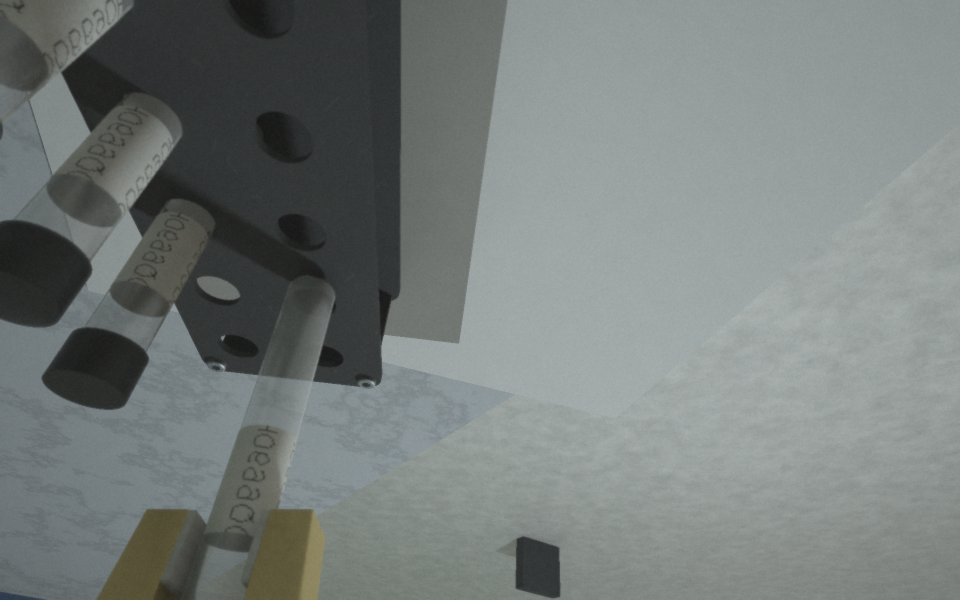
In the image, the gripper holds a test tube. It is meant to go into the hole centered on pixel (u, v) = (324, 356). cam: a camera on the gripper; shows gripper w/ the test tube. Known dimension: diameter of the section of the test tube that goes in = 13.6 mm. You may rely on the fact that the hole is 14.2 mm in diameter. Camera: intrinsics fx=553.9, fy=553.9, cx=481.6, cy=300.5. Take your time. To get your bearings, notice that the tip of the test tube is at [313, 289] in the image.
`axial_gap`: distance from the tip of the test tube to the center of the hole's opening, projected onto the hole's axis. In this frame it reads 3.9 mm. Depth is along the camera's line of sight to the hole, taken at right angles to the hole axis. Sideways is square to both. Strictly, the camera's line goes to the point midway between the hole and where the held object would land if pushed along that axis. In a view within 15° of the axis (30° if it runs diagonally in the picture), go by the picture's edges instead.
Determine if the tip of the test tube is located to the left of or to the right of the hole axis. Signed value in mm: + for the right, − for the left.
-9.9

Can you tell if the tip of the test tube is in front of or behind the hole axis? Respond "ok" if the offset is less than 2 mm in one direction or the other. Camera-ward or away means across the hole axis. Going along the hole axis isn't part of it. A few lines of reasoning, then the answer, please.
Tip at [313, 289], hole at [324, 356]
Gap along the axis ≈ 3.9 mm
Pushed straight in, it lands at [316, 280]
Its miss has a component of 70.7 px toward the viewer
Scale that way ≈ 1.72 px/mm
Offset = 70.7 / 1.72 = 41.1 mm
Answer: In front

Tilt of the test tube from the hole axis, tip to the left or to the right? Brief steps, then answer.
Tip at [313, 289]
50 mm back along its center line: [266, 441]
If it were straight, that would be at [260, 442]
The difference has a component of 6.1 px to the right
At about 4.29 px/mm, that's 6.1 / 4.29 = 1.4 mm
Its rear end leans asin(1.4 / 50) = 2° that way, so its tip points to the left
Answer: Left

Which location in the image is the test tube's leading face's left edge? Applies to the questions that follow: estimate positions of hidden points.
[292, 283]

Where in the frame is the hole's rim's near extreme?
[327, 346]

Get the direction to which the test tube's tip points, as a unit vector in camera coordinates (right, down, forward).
[0.03, -0.76, 0.66]

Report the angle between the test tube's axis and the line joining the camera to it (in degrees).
51°

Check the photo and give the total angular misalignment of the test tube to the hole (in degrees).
2°
